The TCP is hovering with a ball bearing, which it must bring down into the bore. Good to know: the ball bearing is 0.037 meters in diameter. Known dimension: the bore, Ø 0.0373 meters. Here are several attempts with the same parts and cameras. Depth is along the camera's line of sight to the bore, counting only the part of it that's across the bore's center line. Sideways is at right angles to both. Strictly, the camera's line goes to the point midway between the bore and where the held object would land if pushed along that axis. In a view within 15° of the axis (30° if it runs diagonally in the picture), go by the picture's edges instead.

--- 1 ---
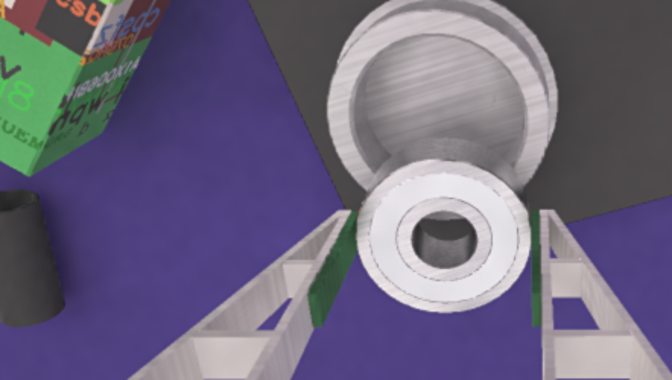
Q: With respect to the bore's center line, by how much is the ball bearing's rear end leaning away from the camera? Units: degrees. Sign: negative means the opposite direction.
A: -1

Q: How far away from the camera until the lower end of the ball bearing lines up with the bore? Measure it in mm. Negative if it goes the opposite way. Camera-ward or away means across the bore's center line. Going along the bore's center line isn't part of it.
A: -20

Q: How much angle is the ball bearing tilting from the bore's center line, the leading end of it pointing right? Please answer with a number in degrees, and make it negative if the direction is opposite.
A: -3
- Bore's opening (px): (438, 122)
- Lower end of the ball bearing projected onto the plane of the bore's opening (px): (448, 210)

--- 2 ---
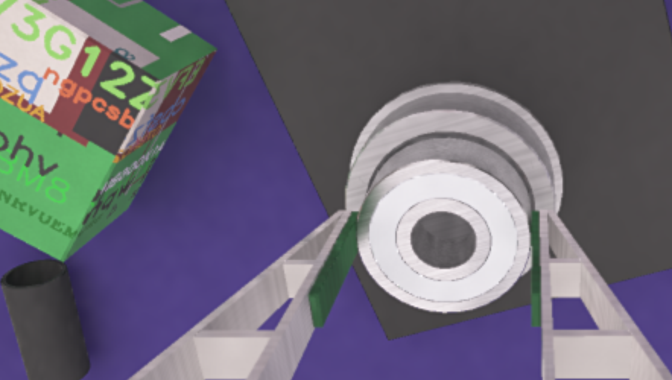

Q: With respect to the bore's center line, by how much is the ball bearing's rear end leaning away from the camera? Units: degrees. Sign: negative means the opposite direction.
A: 0

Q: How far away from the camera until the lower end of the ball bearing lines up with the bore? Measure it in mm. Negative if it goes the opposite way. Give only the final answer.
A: 0

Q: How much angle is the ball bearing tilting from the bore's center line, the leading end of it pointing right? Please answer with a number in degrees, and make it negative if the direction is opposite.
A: 0
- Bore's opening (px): (450, 210)
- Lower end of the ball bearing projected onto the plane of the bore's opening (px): (450, 210)

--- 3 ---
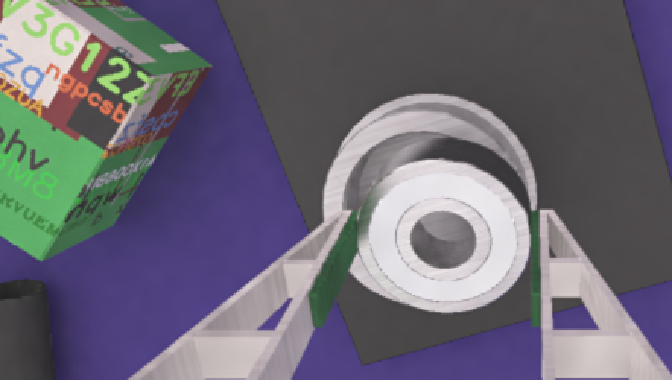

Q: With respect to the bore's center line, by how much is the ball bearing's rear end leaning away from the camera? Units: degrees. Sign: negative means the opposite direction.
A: 9

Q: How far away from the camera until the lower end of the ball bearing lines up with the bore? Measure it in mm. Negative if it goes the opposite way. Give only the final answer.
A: 4

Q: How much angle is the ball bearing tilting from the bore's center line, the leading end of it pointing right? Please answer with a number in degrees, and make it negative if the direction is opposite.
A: -5
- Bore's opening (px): (424, 212)
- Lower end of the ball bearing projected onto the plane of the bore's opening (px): (452, 207)

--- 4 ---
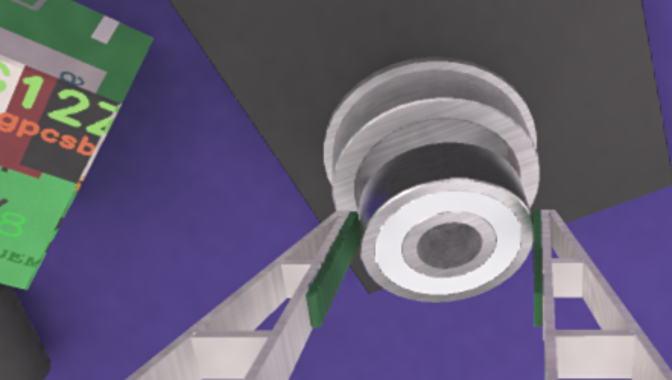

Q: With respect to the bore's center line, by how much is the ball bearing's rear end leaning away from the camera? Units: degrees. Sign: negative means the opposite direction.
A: 3

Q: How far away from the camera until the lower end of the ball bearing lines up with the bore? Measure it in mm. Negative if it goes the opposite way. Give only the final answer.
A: 0

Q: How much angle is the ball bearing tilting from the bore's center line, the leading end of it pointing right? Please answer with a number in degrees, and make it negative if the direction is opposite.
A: 0
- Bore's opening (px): (439, 188)
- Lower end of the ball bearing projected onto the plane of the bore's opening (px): (439, 188)

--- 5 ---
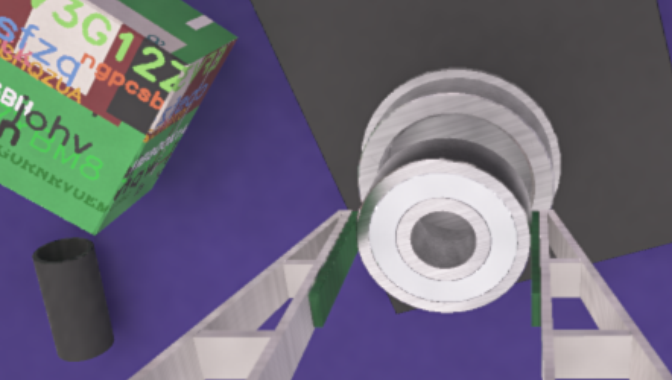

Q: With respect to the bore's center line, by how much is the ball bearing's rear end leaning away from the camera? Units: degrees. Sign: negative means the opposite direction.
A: 0

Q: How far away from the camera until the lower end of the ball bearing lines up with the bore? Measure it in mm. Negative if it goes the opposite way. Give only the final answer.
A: 0

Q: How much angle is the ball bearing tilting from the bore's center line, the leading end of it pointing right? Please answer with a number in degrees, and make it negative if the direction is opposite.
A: 0
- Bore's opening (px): (456, 187)
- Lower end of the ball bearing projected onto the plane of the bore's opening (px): (456, 187)

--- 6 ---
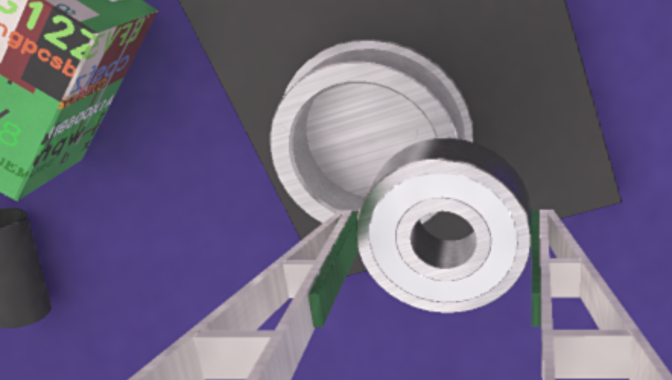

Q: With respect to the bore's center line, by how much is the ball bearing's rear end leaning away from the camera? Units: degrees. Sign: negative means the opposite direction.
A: 0

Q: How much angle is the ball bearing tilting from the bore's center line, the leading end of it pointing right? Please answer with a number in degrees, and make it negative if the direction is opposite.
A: 0
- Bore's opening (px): (365, 154)
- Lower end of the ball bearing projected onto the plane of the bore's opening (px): (459, 173)

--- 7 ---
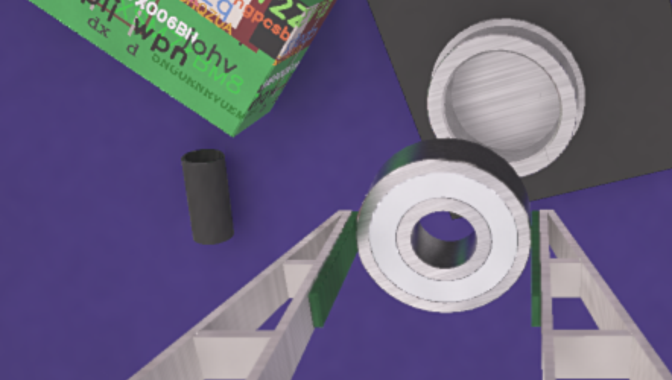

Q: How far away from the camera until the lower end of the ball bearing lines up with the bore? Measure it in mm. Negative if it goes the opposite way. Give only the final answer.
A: -3

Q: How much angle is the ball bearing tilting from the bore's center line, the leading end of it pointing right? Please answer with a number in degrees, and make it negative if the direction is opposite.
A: -6
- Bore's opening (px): (501, 109)
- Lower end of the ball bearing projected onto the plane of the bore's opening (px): (493, 115)

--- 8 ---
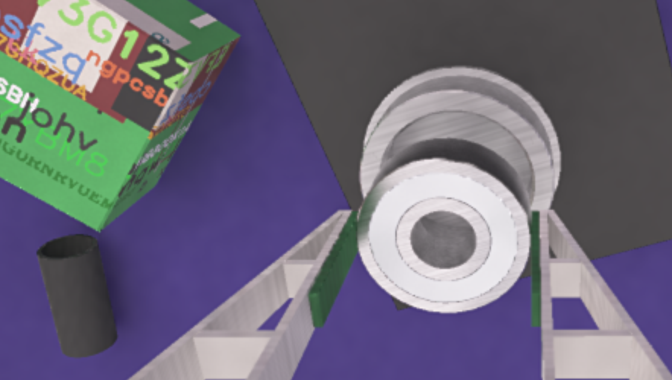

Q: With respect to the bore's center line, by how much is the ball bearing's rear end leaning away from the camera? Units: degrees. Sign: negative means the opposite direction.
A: 0

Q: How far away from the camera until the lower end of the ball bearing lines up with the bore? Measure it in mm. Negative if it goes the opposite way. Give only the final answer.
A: 0

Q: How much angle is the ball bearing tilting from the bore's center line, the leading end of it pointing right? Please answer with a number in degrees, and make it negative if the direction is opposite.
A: 0
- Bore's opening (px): (457, 184)
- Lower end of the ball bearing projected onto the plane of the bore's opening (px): (456, 184)
